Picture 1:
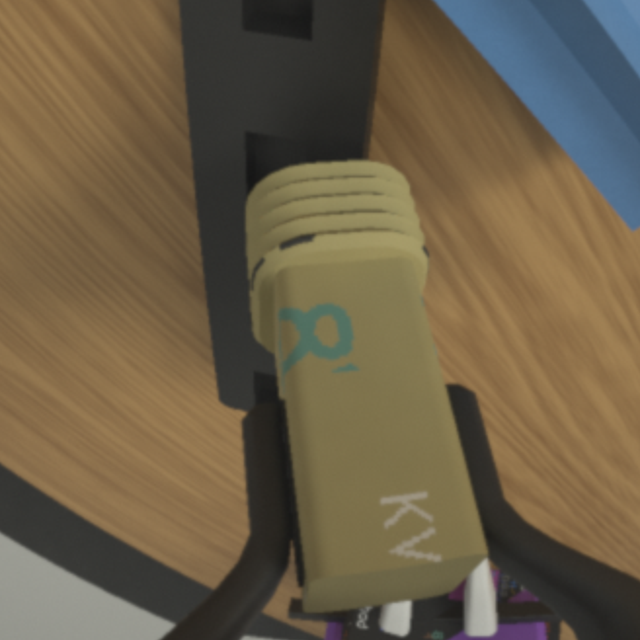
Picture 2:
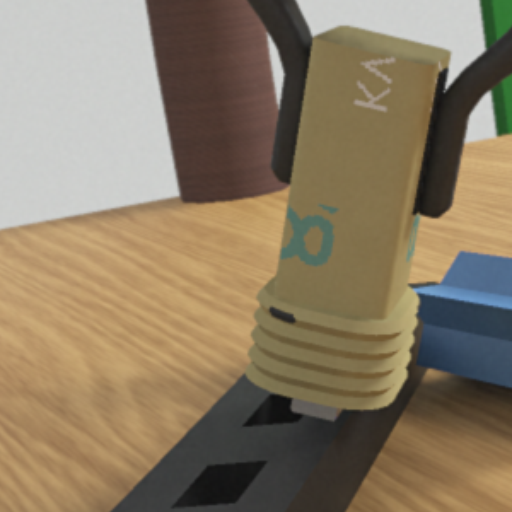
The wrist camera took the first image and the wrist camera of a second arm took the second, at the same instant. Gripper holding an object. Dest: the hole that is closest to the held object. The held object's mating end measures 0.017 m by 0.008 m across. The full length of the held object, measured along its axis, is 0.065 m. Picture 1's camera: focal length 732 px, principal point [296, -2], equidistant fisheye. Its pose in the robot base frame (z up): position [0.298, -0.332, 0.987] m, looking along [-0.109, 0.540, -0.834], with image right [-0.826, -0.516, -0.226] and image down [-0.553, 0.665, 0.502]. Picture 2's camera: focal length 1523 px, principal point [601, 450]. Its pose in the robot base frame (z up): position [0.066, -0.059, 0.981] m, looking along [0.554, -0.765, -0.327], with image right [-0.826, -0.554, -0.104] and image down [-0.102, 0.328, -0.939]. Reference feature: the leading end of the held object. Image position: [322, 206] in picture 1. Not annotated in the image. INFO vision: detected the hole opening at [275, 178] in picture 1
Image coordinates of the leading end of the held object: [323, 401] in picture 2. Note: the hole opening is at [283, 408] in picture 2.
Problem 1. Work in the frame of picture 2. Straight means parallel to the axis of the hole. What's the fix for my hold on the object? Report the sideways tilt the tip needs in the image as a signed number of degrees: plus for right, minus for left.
18°
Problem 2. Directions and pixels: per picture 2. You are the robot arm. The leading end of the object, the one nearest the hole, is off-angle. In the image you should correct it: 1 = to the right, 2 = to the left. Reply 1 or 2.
1
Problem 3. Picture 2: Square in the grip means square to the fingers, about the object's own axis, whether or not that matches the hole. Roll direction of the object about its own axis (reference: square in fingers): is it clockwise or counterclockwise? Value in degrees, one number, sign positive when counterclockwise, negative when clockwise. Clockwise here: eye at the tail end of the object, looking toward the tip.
0
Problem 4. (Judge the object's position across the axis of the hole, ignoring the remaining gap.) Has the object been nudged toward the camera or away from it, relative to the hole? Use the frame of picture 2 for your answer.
Toward it
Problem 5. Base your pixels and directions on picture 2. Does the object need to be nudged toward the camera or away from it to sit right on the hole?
Away from it
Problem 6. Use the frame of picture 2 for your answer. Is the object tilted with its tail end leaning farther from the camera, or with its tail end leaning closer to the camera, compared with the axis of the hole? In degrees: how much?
6° closer
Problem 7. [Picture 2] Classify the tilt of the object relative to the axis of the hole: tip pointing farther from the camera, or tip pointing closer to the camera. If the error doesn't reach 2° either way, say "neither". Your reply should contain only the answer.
Farther
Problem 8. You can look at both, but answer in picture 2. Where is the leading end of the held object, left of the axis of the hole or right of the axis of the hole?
Right
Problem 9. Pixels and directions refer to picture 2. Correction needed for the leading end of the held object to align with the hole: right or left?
Left
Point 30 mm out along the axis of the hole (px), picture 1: [223, 320]
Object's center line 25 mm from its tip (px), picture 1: [343, 330]
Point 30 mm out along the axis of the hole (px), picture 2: [254, 247]
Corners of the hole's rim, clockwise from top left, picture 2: [269, 394], [323, 389], [298, 422], [241, 427]
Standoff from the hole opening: 1.5 mm
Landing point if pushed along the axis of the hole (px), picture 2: [325, 409]
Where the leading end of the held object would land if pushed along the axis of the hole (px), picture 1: [324, 200]
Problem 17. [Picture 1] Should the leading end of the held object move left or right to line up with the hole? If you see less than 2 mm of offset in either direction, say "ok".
Left
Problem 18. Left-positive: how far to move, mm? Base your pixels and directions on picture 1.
9.0 mm
